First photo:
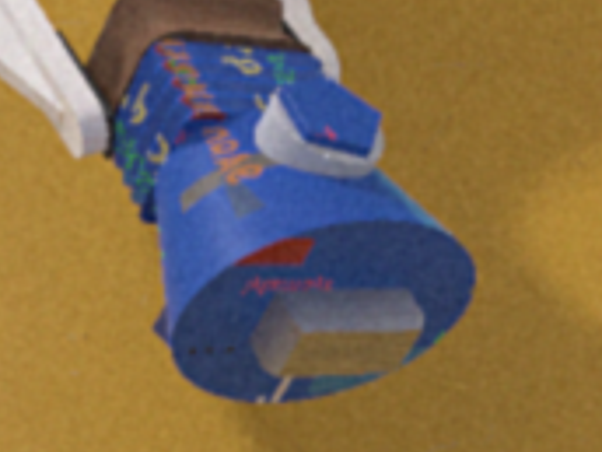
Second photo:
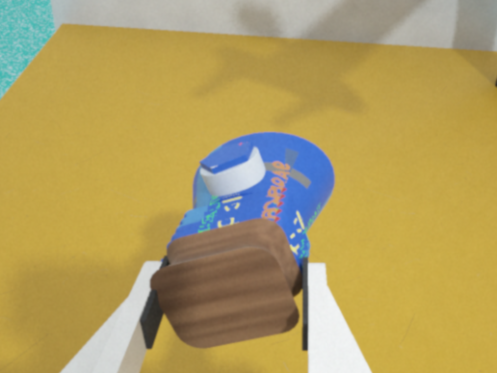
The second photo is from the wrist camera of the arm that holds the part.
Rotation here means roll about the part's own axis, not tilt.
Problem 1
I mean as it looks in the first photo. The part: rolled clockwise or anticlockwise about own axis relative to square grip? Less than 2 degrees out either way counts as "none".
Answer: clockwise

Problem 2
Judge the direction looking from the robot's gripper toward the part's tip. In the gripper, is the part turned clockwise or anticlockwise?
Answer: anticlockwise

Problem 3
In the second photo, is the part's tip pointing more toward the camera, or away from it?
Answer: away
